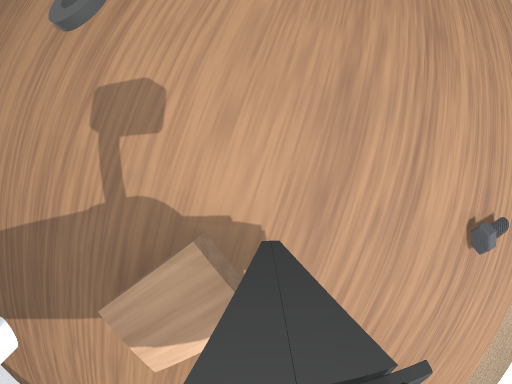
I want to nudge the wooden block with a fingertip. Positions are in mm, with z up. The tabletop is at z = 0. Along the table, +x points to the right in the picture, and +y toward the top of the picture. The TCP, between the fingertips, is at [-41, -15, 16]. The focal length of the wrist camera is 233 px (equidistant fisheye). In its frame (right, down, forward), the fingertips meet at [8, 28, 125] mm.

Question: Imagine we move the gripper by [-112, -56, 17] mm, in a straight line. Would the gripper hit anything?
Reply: Yes.

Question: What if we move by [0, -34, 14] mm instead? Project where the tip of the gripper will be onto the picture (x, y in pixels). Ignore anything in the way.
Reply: [271, 310]

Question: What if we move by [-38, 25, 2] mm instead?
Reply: [198, 198]
